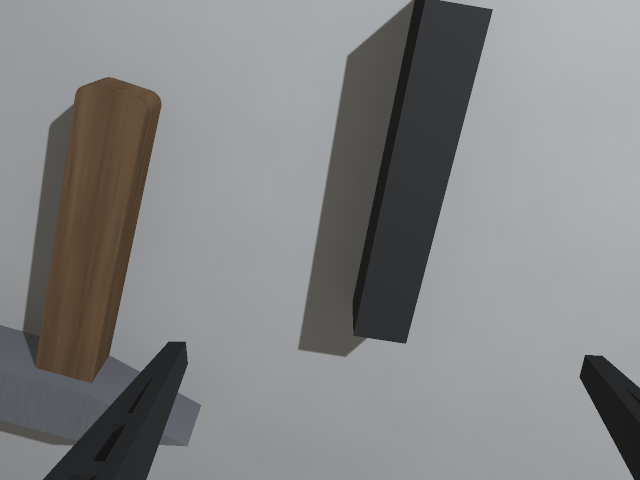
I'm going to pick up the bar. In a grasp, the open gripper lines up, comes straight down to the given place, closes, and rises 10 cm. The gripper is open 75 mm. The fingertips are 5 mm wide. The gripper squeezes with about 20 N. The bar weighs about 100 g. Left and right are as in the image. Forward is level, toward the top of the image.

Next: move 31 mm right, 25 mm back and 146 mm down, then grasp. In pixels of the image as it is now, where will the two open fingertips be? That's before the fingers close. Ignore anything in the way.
(343, 210) and (512, 215)

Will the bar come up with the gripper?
Yes
